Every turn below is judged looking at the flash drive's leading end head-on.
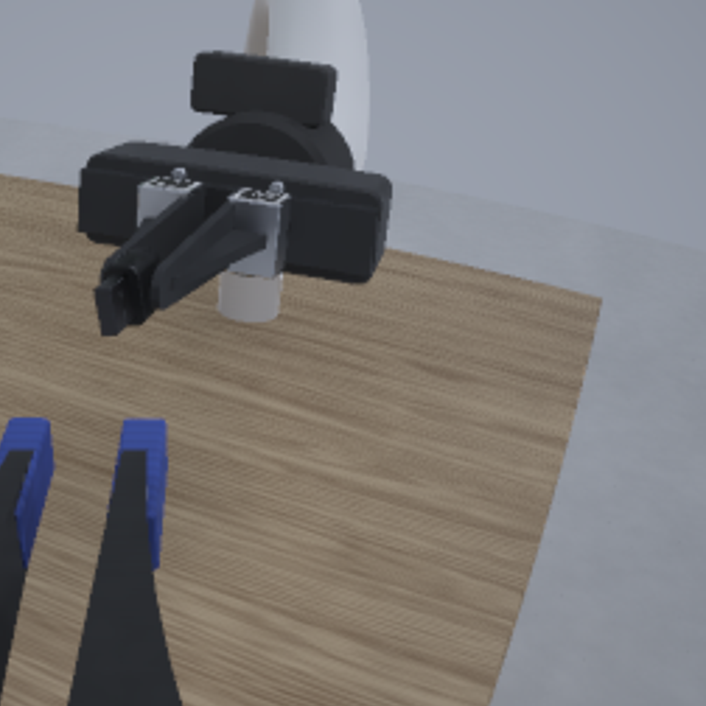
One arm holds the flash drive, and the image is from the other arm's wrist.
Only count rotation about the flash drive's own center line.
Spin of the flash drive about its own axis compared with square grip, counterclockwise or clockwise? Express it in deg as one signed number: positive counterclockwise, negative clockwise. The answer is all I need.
+12
